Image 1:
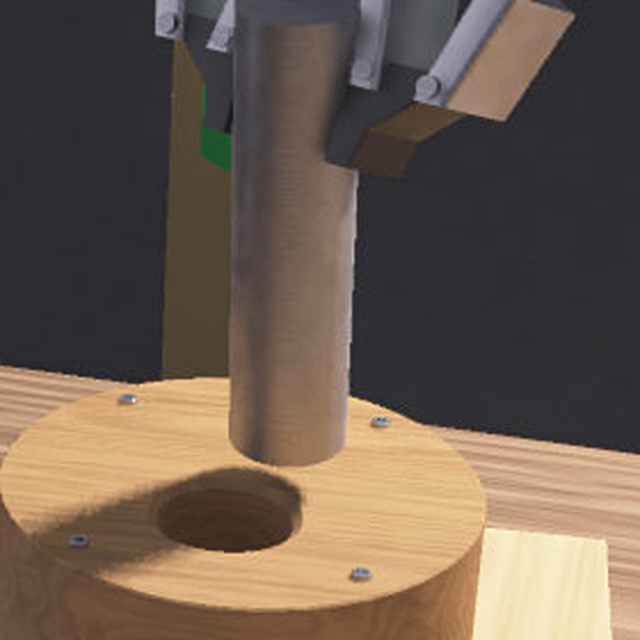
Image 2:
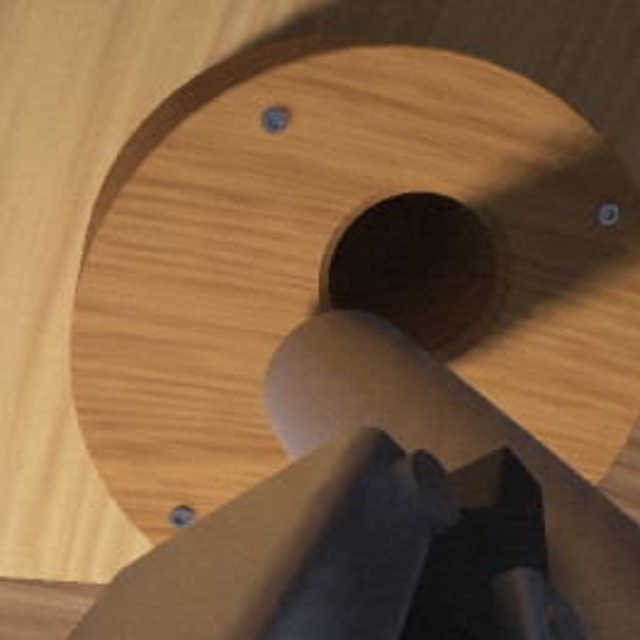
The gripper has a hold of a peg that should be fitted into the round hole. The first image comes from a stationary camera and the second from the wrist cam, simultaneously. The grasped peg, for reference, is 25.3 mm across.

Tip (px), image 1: [287, 436]
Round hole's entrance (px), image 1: [224, 513]
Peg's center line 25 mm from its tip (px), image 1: [289, 340]
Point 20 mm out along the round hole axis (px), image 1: [228, 433]
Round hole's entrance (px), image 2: [418, 279]
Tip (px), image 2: [341, 387]
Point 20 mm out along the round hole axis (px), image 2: [455, 316]
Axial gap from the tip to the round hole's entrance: 11.8 mm
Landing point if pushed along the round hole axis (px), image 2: [327, 361]
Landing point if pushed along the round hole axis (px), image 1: [284, 482]
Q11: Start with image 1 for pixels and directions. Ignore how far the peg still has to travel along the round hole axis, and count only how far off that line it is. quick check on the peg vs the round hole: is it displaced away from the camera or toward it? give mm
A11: away from the camera, 16.3 mm
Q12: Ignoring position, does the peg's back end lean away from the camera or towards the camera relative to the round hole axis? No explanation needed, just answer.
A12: Towards
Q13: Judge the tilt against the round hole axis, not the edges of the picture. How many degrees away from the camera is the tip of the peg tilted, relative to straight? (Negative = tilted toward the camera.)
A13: 5.6°
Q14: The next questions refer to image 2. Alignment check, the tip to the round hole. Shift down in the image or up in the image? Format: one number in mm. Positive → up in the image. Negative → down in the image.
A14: +12.7
